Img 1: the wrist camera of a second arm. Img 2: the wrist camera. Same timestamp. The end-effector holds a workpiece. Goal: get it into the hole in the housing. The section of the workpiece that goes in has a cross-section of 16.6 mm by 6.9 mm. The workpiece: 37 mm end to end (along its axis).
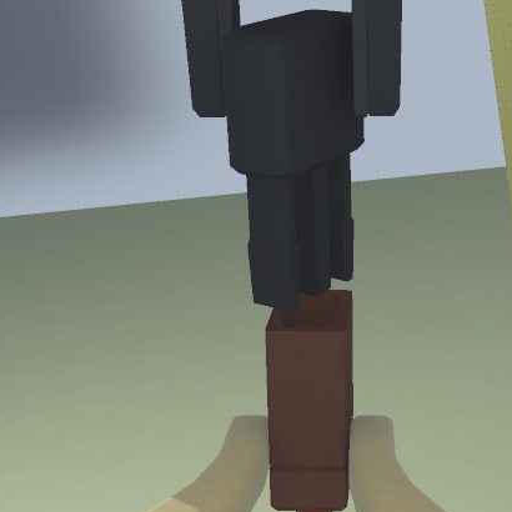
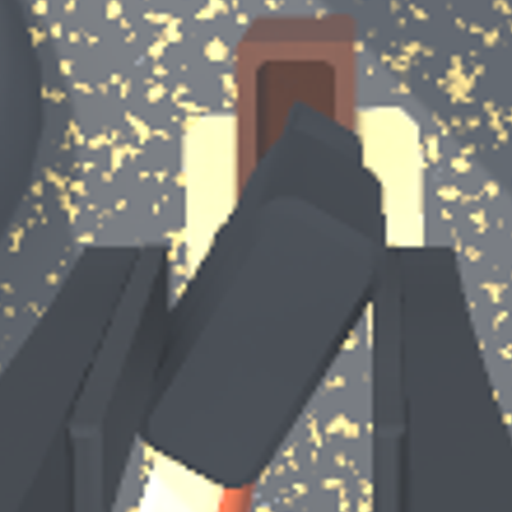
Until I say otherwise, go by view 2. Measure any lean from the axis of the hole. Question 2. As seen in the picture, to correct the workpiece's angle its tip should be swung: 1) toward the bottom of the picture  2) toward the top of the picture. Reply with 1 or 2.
1
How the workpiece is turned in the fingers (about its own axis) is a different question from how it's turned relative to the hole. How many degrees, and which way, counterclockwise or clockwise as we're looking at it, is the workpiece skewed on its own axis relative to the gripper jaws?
31.0 degrees clockwise
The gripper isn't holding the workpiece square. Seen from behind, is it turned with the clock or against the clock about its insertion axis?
It's turned with the clock.
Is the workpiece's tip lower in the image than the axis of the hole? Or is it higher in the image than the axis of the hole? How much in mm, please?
lower, 2.4 mm
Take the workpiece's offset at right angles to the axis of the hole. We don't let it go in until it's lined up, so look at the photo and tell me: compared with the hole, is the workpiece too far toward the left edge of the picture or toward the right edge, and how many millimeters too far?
Toward the left edge, 0.7 mm
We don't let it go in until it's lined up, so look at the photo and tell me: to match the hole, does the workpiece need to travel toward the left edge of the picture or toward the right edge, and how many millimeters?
Toward the right edge, 0.7 mm
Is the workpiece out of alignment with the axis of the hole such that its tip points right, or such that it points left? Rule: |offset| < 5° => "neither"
neither
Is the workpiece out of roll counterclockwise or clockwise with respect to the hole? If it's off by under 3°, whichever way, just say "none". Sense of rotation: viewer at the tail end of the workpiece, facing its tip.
clockwise
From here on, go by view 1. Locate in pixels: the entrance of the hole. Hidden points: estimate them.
(311, 309)
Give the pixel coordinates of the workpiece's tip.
(304, 290)
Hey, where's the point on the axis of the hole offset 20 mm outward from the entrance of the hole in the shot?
(308, 171)
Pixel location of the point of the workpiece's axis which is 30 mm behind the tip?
(296, 77)
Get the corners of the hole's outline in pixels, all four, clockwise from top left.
(291, 292), (339, 293), (332, 327), (279, 327)
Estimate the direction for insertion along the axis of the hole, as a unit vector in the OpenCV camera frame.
[0.00, 0.95, 0.30]
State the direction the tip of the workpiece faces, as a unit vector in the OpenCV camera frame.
[0.02, 0.92, 0.40]
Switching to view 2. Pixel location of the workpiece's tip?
(286, 187)
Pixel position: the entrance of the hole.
(296, 153)
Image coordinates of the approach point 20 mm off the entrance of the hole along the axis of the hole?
(286, 197)
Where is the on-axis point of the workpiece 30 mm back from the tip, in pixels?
(265, 310)
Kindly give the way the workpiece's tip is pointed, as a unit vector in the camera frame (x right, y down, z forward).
[0.00, -0.16, 0.99]
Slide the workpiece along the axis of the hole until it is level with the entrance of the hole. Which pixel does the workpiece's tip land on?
(288, 180)
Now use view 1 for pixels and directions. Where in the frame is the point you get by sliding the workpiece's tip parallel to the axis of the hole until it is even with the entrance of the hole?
(304, 314)
